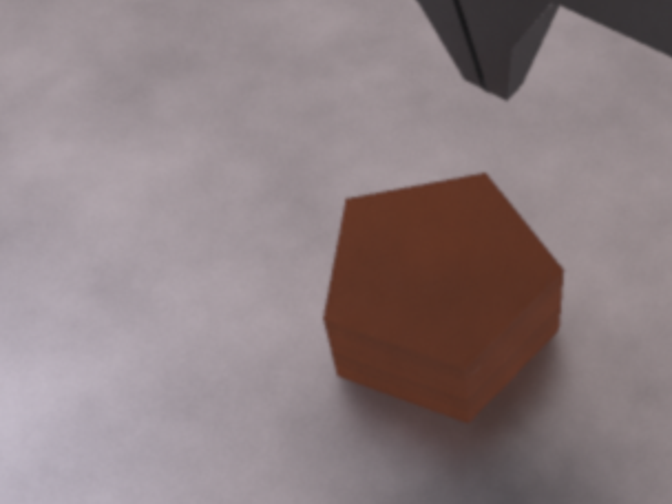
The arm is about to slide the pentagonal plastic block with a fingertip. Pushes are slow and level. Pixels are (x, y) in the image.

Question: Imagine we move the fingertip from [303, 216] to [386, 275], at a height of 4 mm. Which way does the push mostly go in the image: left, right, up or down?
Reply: right

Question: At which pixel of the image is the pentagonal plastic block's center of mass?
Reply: [439, 293]

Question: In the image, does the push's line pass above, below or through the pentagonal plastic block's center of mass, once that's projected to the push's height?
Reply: Through it

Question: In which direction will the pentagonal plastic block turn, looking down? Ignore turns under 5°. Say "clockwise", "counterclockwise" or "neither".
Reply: neither
